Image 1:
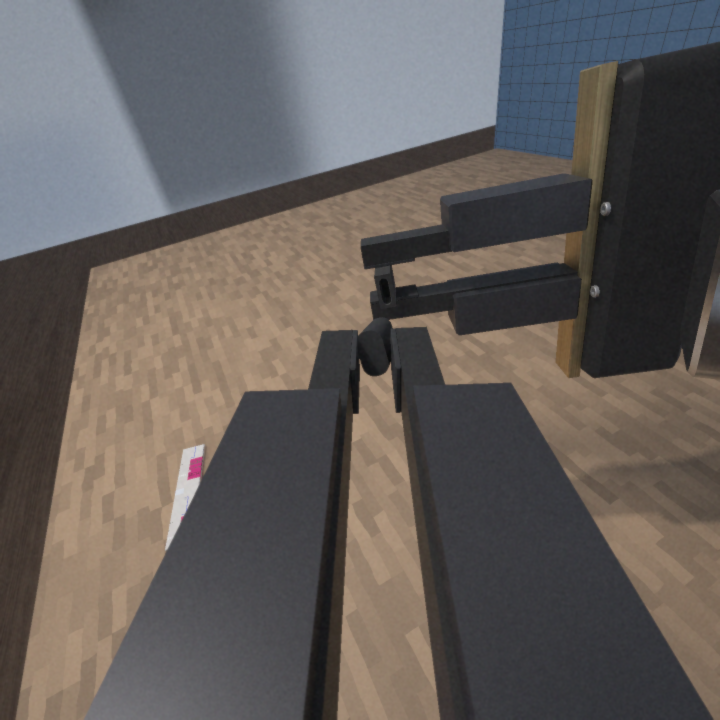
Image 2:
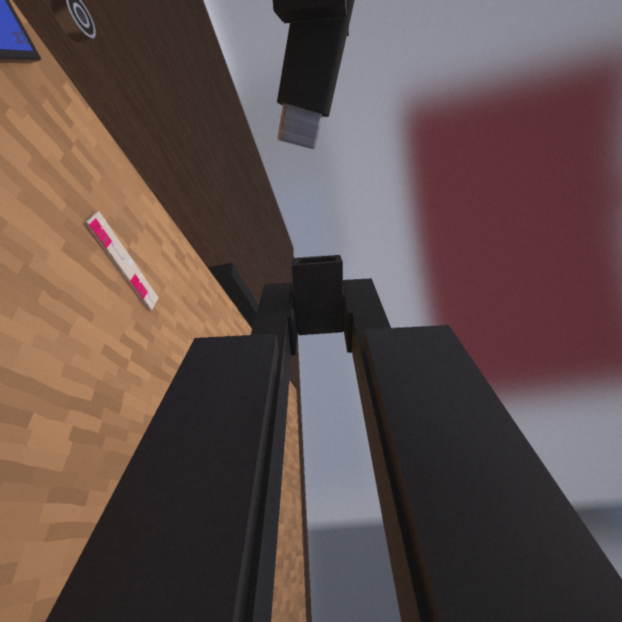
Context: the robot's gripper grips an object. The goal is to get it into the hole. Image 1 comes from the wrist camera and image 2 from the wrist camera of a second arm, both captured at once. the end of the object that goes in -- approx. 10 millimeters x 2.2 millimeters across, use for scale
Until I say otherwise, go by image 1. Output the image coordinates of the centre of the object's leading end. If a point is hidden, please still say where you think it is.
(386, 332)
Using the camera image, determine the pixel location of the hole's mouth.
(385, 291)
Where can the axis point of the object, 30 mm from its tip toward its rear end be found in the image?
(373, 351)
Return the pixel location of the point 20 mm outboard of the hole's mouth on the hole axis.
(384, 310)
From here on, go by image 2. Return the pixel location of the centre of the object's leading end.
(296, 144)
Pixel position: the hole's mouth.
(316, 260)
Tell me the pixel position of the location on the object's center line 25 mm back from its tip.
(319, 25)
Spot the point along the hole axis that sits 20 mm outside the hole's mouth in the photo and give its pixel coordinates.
(312, 189)
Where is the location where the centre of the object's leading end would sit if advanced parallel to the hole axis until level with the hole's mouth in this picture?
(304, 260)
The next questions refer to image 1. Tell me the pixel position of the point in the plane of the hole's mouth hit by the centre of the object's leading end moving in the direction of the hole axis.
(386, 299)
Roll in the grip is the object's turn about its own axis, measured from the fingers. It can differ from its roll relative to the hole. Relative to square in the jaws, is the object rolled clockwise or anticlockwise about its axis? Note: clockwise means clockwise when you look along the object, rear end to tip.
anticlockwise
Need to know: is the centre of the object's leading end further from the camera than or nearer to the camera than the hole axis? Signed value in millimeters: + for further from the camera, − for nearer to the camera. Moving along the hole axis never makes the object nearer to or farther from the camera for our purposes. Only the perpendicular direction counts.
3.5
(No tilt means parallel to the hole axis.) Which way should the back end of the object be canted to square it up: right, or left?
It should be canted right.
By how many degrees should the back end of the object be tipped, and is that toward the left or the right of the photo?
7°, toward the right.
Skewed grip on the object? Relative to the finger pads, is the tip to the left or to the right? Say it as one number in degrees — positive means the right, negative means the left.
9
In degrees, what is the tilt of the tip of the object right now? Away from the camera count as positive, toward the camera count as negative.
+16°
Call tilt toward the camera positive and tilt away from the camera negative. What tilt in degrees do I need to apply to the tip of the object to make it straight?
+16°
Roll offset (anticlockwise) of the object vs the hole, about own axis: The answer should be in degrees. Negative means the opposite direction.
6
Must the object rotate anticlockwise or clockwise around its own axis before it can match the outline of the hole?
clockwise
